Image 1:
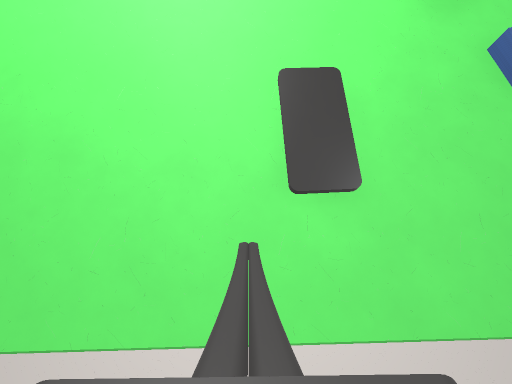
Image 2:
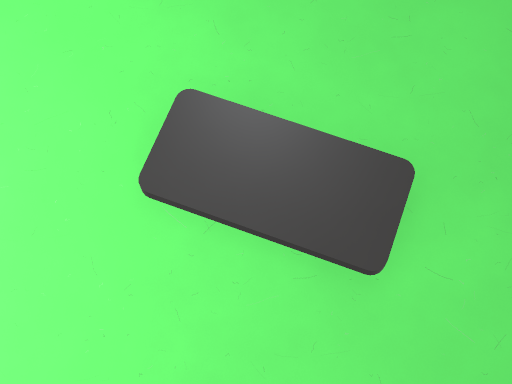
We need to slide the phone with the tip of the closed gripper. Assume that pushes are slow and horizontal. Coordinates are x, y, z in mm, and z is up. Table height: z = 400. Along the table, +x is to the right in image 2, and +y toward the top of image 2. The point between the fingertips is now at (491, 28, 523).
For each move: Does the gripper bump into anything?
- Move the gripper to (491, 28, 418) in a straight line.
No.
